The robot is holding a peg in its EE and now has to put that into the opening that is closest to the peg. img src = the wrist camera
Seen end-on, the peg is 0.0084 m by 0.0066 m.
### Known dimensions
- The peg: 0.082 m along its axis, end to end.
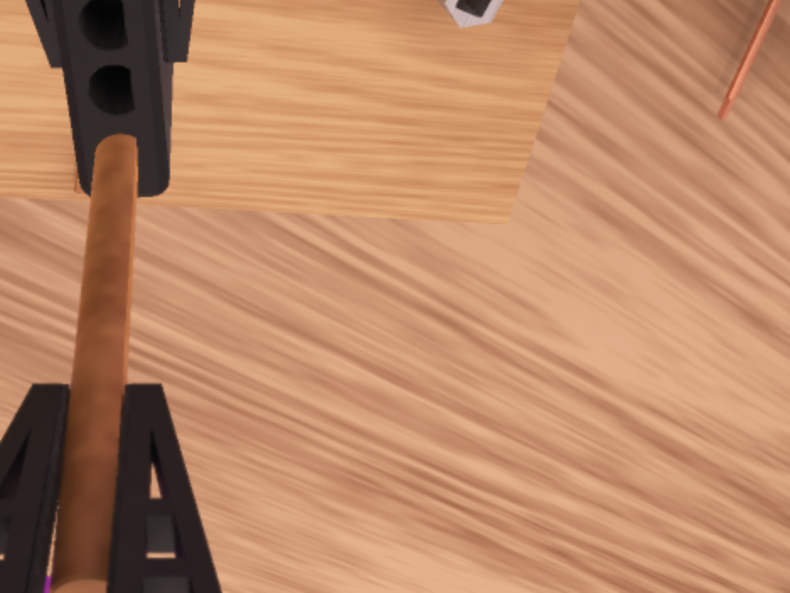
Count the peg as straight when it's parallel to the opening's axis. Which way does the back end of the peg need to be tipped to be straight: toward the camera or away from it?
The back end needs to be tipped toward the camera.
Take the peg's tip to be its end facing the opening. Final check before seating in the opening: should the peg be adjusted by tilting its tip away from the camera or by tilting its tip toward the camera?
It should be adjusted by tilting its tip 5° away from the camera.
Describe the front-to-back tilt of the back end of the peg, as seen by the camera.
Leaning away from the camera
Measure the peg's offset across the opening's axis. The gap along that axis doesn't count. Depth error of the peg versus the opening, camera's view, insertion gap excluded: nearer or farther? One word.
nearer
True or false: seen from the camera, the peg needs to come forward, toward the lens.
False
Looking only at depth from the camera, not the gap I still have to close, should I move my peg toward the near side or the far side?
Toward the far side.
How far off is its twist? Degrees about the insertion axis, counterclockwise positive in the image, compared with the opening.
-4
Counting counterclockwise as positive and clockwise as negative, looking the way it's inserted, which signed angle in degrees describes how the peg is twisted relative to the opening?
-4°
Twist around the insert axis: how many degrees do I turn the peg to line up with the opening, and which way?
4°, counterclockwise
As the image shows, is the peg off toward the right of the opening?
Yes
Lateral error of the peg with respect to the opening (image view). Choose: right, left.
Right
